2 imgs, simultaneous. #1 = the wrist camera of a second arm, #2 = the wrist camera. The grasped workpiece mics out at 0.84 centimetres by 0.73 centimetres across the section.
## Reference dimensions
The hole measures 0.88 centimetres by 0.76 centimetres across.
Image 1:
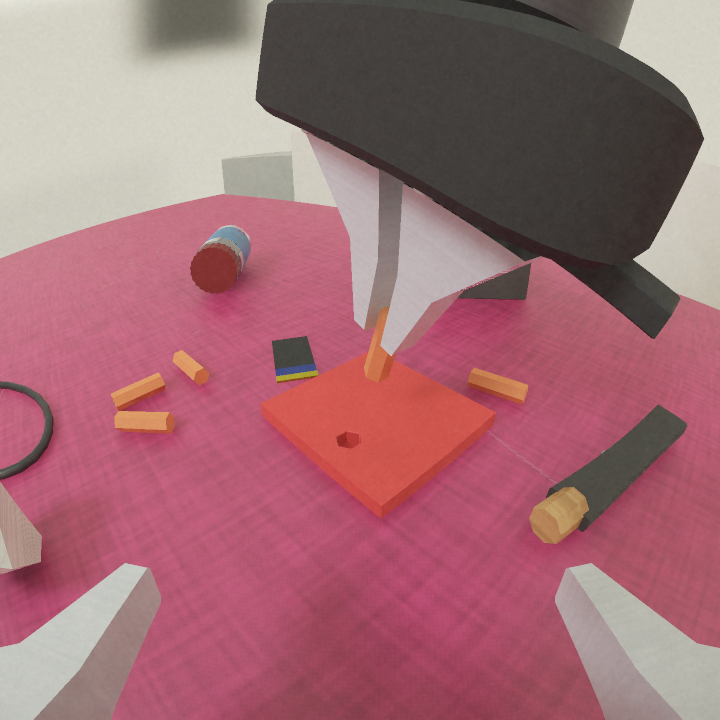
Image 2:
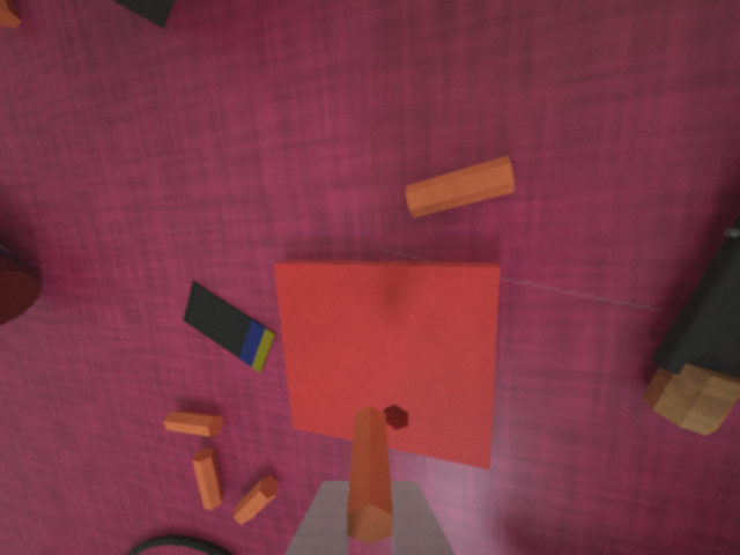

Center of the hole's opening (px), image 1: (348, 439)
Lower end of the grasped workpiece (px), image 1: (375, 372)
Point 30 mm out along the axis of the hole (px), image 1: (345, 362)
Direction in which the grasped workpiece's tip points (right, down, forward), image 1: [-0.18, 0.70, 0.69]
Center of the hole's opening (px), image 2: (395, 417)
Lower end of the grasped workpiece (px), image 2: (369, 421)
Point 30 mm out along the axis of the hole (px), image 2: (362, 507)
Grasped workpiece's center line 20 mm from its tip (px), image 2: (369, 499)
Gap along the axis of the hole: 19.8 mm
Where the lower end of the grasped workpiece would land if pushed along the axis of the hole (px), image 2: (390, 377)
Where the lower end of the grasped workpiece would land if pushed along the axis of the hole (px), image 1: (375, 420)

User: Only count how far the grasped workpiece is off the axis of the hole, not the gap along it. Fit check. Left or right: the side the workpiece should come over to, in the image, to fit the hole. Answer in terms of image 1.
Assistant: Left

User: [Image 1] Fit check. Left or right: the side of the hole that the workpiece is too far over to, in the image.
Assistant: Right

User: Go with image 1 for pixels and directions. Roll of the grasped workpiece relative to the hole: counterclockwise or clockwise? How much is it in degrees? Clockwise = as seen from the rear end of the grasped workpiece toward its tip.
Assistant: Clockwise, 3 degrees

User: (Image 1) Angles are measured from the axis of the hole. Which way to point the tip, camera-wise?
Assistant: Toward the camera.

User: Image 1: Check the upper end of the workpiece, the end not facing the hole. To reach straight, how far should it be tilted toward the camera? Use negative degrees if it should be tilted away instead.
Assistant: -14°

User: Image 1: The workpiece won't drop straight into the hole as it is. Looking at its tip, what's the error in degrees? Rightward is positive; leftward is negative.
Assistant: -12°

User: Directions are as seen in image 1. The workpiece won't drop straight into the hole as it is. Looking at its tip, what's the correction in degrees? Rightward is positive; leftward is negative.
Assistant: +12°

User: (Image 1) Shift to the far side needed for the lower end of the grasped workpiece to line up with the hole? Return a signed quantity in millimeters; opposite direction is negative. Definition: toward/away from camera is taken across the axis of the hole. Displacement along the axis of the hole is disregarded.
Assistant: -9.7
